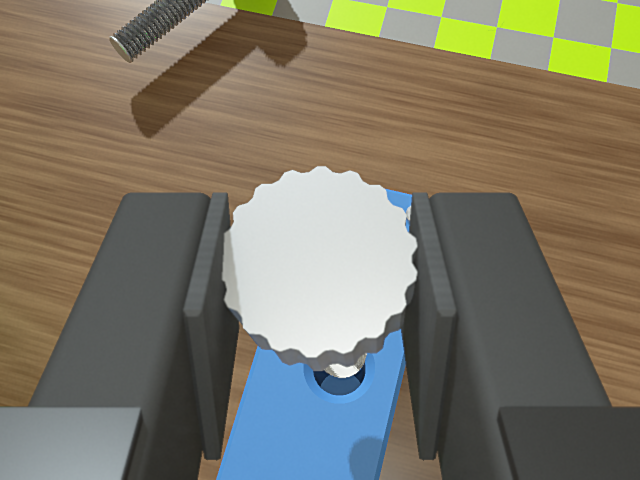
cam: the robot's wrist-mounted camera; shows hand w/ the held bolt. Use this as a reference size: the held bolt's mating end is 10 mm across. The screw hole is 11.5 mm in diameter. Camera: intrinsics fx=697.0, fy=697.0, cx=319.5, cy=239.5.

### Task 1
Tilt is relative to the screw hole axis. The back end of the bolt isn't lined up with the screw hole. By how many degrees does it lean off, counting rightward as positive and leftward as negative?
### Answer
-2°
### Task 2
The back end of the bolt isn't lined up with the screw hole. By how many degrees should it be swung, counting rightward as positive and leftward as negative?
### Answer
+2°
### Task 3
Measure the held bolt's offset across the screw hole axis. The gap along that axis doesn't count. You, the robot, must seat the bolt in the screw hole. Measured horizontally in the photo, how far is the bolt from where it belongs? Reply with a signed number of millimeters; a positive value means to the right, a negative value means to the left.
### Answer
+0.8 mm
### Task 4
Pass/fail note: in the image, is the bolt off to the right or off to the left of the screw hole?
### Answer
Off to the right
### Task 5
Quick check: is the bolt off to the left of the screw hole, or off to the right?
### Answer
It's off to the right.
